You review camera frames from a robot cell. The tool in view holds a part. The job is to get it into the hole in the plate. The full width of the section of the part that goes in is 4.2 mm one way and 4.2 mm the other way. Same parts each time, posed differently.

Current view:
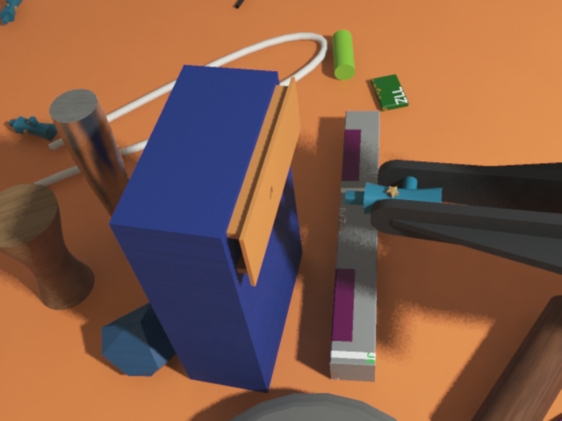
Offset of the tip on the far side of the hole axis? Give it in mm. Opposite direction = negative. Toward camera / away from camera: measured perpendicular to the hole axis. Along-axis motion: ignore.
2

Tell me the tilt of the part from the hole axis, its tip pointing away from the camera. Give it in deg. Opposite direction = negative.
0

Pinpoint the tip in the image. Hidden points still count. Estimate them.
[345, 197]

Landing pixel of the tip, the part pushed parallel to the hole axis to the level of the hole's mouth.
[273, 189]

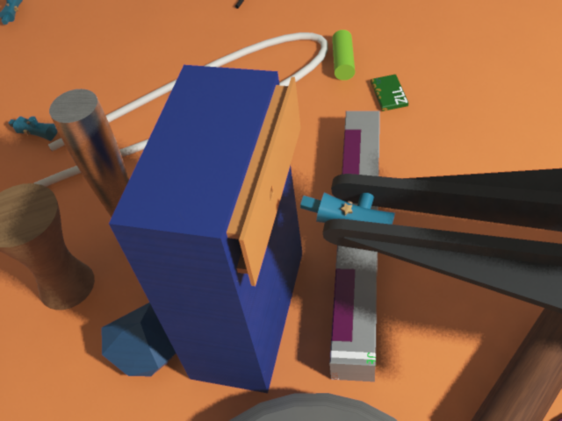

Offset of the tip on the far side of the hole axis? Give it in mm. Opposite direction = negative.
2

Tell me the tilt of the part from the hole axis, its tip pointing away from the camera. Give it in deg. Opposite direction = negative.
-6

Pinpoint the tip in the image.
[301, 201]

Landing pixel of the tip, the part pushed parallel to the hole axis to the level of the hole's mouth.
[272, 198]

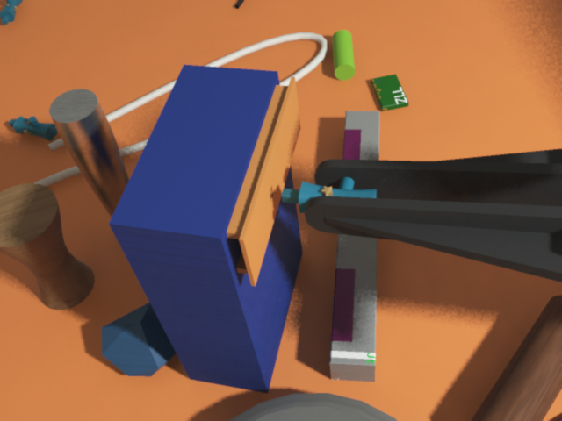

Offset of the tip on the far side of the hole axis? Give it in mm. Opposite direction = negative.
0

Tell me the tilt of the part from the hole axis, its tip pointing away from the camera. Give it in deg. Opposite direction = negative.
0

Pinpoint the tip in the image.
[282, 195]

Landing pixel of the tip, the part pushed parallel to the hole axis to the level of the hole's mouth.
[271, 193]

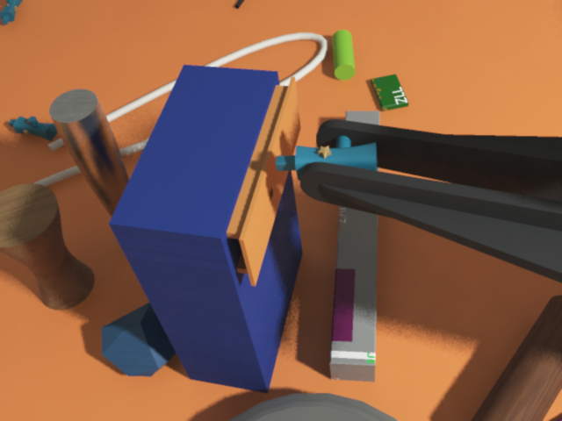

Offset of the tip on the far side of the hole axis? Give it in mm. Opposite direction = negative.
-18

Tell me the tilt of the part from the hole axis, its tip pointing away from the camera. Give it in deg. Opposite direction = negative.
-3

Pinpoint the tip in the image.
[276, 163]

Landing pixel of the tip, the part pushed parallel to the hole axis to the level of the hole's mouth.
[263, 162]

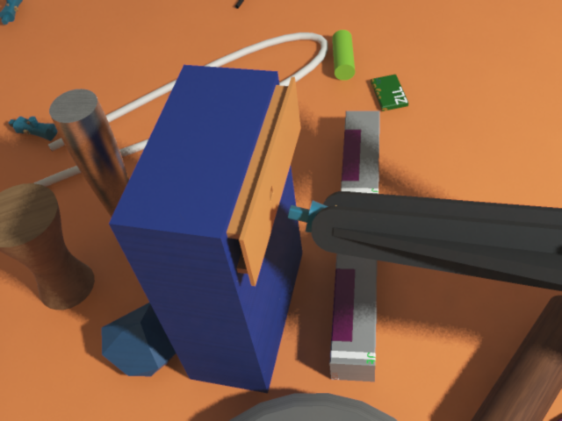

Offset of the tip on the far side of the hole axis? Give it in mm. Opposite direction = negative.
-4

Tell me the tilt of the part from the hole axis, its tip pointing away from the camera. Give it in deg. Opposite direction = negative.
-8

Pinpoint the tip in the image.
[289, 211]

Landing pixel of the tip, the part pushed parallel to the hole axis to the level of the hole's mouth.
[266, 208]

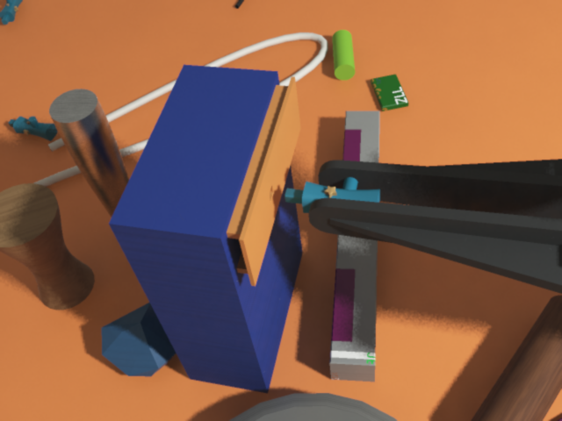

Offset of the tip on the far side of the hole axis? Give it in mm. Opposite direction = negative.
0

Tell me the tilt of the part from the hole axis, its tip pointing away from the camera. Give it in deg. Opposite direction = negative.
0

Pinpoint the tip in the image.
[286, 195]

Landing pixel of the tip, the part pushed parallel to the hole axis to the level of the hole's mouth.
[271, 193]

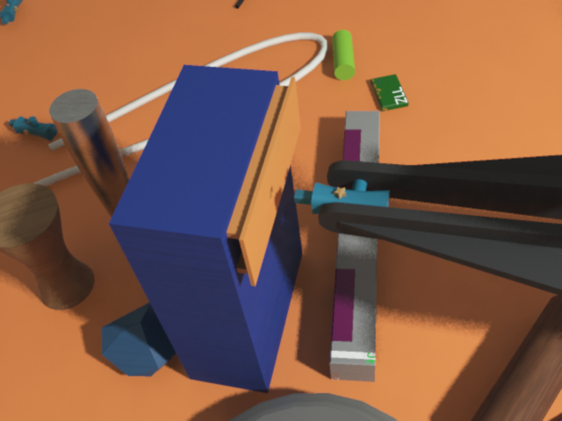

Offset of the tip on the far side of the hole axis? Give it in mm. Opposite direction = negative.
0

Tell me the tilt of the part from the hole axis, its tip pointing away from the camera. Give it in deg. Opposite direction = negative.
0

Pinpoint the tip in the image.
[295, 196]

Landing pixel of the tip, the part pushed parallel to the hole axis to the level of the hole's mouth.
[271, 193]

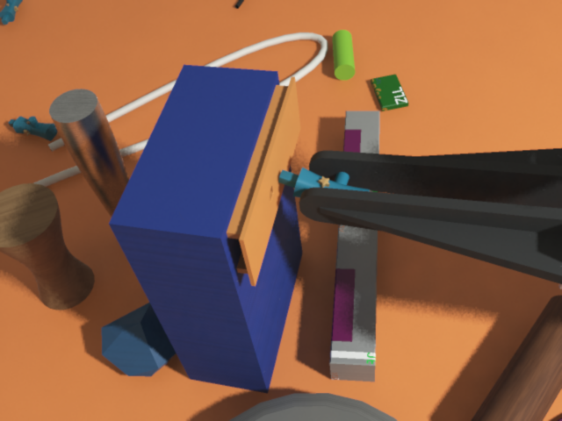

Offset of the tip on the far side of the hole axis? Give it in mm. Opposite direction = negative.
8

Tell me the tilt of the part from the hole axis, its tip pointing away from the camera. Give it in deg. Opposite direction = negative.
-6

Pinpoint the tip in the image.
[280, 176]

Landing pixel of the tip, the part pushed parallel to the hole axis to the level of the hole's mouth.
[278, 175]
